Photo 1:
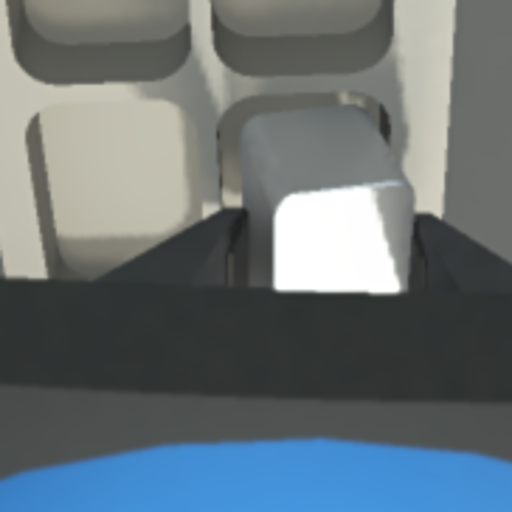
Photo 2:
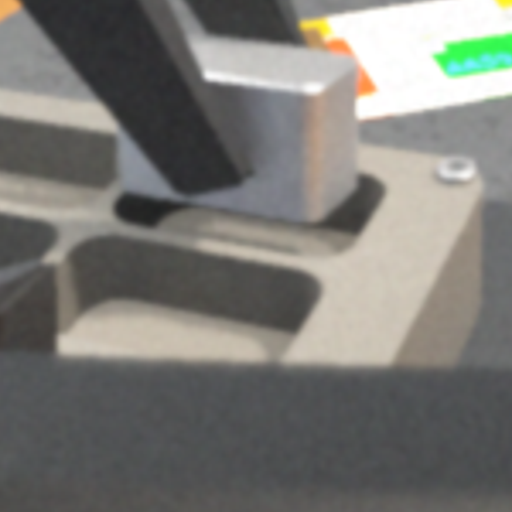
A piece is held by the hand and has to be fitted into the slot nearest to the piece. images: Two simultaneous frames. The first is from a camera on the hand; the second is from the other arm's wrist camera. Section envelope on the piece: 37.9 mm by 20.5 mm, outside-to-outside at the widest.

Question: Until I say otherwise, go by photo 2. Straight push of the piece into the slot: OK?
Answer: Not yet. Swing the piece's back end 4 deg left and 10 deg to the near side, pivoting on its leading end. Then push it straight in.
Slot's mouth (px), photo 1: (305,212)
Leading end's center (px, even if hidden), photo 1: (304,210)
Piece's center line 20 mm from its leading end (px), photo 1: (337,285)
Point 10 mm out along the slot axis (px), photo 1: (309,249)
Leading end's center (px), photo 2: (237,187)
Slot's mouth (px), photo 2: (248,198)
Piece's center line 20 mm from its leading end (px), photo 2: (236,75)
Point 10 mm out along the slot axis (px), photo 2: (244,148)
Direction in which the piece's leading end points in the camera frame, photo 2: [-0.02, 0.93, 0.38]
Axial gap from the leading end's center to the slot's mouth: 2.1 mm
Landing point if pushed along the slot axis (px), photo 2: (238,197)
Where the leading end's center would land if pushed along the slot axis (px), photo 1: (303,203)
